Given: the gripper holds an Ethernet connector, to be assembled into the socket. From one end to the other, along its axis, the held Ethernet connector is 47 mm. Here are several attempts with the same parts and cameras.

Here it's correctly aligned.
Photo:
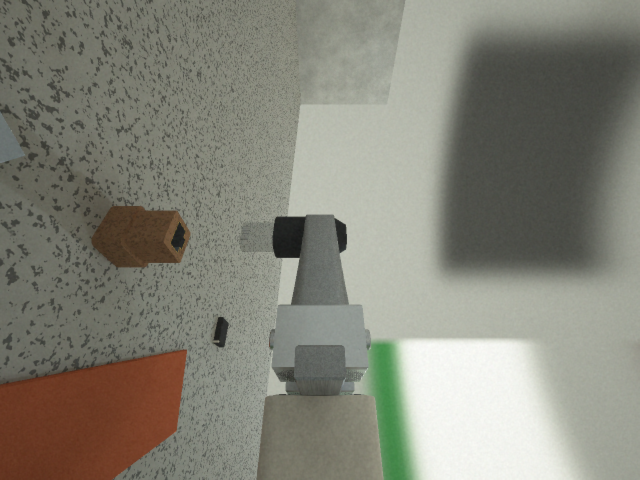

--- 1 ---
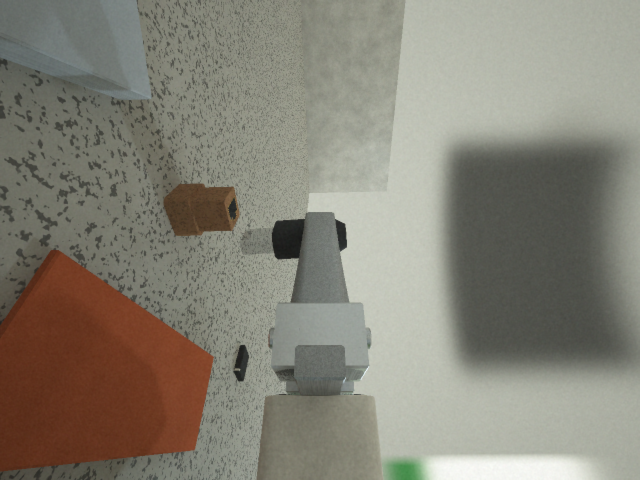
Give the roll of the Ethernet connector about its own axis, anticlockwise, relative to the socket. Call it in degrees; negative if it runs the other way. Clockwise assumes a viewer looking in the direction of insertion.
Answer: -3

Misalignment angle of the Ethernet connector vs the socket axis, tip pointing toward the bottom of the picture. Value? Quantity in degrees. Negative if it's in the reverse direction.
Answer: 2

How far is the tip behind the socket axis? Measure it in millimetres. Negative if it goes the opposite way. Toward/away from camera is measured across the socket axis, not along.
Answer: -16

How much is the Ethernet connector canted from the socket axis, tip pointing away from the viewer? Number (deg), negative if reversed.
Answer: 2

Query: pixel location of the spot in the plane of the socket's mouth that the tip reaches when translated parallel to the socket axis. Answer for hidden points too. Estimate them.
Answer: (222, 242)

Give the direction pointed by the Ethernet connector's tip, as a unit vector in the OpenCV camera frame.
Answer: [-1.00, 0.06, 0.05]

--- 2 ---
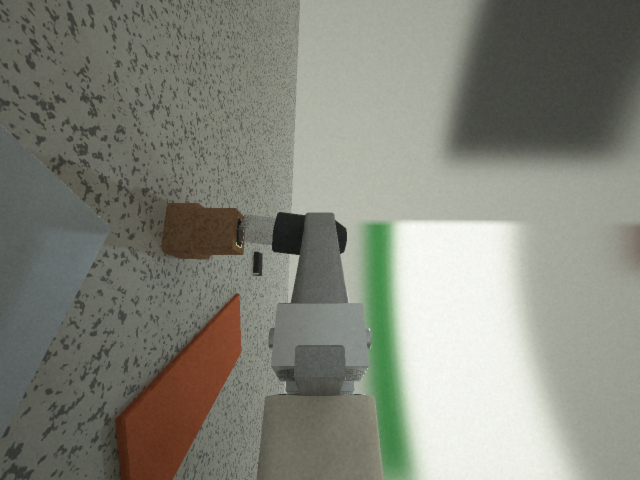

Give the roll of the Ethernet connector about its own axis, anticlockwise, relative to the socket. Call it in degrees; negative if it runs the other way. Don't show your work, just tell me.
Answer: -38

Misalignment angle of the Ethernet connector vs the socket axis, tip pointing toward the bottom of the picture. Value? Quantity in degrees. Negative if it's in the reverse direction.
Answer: -7

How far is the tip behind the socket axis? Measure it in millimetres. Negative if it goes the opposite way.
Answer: 0

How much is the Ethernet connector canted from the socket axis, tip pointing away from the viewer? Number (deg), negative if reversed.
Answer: -3

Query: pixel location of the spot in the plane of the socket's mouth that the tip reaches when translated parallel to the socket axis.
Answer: (239, 227)

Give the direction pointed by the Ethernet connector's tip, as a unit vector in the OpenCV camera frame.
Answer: [-0.99, -0.12, -0.06]

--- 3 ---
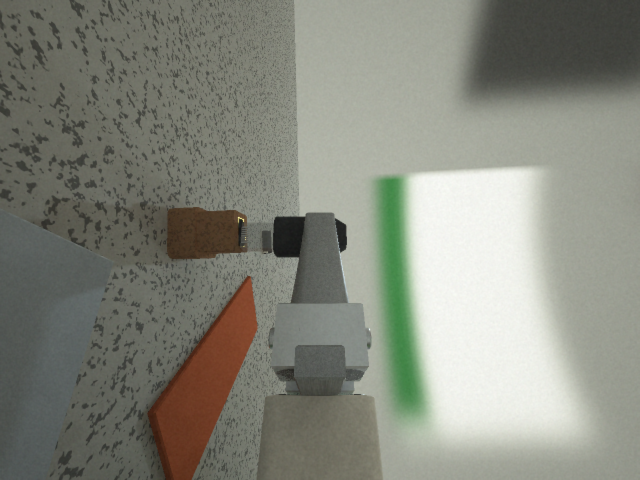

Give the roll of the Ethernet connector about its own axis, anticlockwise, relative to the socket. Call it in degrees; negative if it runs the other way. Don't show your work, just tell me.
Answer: -13

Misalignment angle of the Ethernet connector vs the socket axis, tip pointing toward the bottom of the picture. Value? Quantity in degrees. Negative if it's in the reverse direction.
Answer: -3

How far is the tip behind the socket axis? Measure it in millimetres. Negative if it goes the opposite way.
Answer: 0

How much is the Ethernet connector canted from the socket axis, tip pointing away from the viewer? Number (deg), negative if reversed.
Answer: -3

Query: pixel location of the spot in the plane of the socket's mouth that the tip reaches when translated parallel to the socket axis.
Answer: (241, 237)

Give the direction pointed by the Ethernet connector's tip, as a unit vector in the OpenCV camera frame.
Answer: [-1.00, 0.00, 0.00]

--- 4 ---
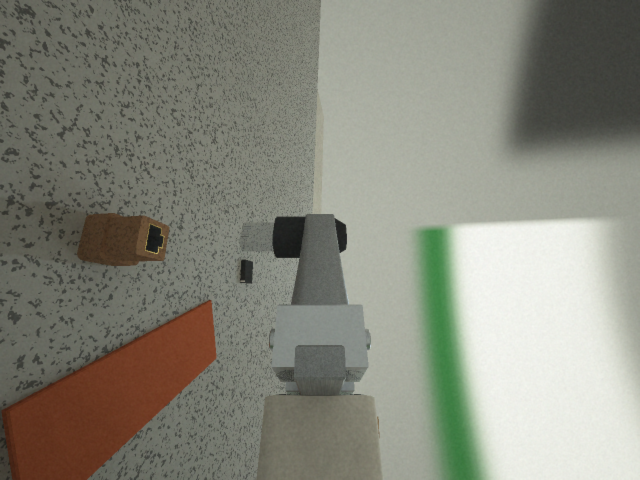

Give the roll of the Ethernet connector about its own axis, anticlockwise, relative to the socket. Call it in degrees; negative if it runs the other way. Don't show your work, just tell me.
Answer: -26

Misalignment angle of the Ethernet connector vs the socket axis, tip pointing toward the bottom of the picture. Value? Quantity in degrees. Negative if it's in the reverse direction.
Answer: -3

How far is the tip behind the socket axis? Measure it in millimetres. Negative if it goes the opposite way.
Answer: 4

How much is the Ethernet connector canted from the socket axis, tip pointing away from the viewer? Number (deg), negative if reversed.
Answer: -11

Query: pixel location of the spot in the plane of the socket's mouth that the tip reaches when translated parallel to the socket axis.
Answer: (160, 240)

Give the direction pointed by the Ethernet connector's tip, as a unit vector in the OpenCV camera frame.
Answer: [-1.00, 0.00, 0.00]

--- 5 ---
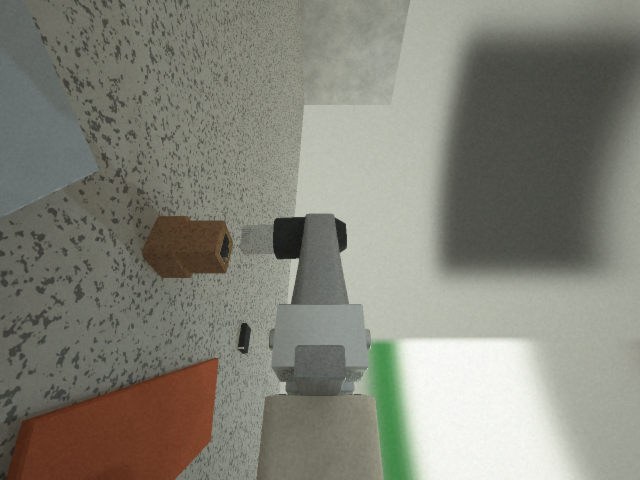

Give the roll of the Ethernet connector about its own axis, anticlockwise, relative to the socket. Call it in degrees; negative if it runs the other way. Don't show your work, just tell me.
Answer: 7

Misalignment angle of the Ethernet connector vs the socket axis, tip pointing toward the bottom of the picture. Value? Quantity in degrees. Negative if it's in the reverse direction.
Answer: 2

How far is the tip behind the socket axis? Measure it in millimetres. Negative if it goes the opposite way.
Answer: 3

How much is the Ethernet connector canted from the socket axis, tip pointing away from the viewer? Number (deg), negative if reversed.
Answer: 1

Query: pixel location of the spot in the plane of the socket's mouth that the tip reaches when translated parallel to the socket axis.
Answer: (226, 240)

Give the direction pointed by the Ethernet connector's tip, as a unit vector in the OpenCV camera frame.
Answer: [-1.00, 0.04, 0.01]

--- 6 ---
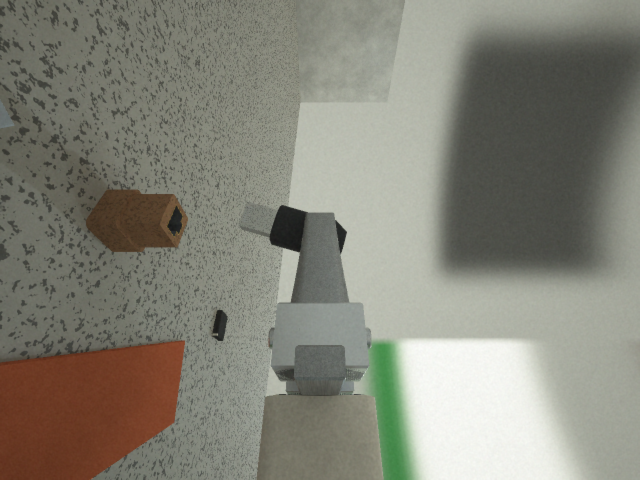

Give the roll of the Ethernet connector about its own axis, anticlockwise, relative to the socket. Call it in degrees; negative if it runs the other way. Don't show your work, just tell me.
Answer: 21

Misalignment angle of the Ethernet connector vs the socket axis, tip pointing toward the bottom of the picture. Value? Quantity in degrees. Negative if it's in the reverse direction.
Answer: -16

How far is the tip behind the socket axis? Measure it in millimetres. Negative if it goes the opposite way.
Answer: 3

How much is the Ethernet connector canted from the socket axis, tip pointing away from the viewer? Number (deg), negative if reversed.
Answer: 2

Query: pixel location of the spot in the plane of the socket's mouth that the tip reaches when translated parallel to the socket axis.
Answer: (178, 215)

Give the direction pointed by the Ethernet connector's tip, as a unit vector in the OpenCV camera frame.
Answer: [-0.96, -0.27, 0.01]

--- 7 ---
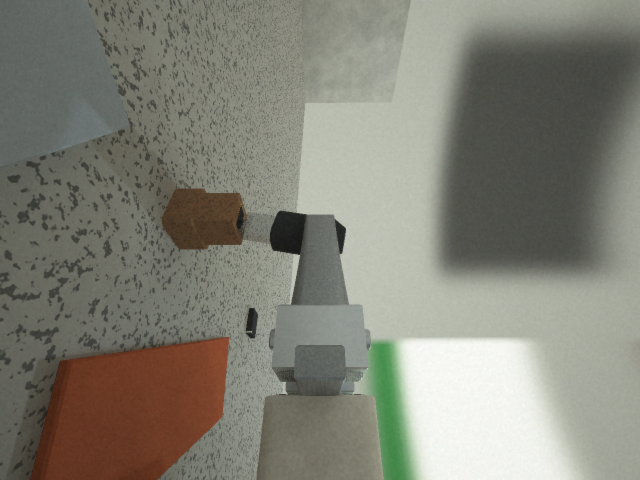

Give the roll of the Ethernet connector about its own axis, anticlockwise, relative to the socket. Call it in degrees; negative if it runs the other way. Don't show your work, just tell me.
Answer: 0

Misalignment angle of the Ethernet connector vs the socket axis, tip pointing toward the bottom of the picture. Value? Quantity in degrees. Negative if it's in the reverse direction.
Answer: -9

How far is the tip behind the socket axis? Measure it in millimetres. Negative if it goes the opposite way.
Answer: 3

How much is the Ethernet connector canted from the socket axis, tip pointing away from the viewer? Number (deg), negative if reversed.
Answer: 8

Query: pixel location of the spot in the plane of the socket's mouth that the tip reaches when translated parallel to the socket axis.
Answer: (242, 225)

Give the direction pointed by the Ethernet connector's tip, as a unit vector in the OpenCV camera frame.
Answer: [-0.98, -0.15, 0.12]
